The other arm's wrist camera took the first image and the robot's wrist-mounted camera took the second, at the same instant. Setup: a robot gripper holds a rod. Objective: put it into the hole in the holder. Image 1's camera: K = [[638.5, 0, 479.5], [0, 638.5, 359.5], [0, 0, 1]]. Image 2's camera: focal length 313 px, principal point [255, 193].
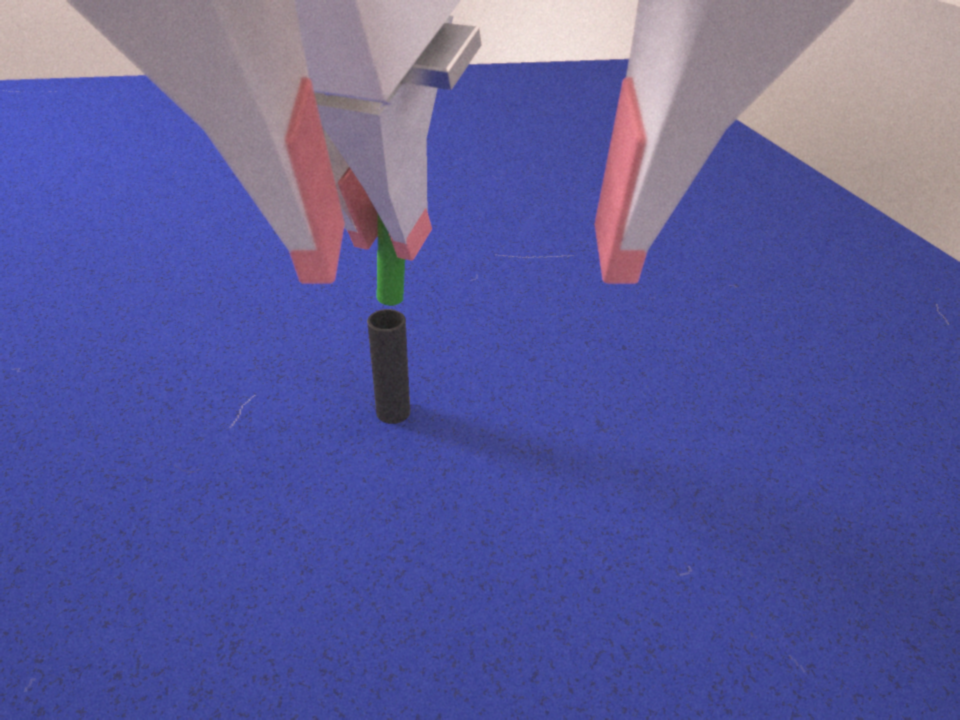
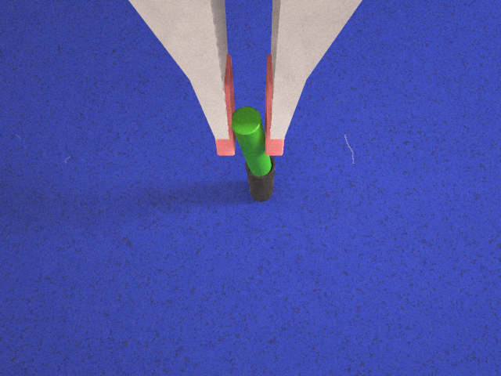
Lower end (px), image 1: [390, 298]
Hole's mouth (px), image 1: [386, 319]
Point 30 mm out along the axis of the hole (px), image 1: [381, 256]
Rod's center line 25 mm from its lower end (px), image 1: [391, 246]
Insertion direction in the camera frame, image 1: [-0.03, 0.77, 0.64]
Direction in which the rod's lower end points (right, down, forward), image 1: [-0.12, 0.74, 0.66]
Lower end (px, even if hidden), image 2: [260, 166]
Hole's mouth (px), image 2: [260, 164]
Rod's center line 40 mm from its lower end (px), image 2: [249, 131]
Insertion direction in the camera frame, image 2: [0.03, 0.26, 0.97]
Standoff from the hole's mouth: 8.0 mm
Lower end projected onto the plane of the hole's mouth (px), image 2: [260, 171]
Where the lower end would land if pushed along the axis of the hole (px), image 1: [391, 314]

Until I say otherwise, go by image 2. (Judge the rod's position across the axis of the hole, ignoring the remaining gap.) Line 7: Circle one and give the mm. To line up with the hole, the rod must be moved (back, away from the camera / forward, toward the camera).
Back, away from the camera, 4.1 mm

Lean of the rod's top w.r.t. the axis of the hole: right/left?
Left

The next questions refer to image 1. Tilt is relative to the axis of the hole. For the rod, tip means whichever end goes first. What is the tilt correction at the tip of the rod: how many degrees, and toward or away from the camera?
3° toward the camera

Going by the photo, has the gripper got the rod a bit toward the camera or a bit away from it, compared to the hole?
A bit away from the camera, 3.5 mm.

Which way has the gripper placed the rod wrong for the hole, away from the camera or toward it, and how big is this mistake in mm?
Away from the camera, 3.5 mm.
